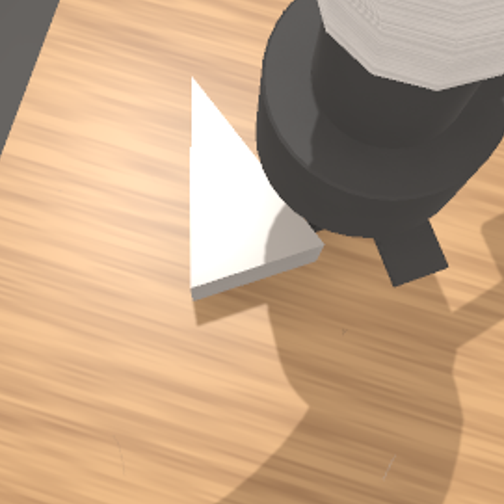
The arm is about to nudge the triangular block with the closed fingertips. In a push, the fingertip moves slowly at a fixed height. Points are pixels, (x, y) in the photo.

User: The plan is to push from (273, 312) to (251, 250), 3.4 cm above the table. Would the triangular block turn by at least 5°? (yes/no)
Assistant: no
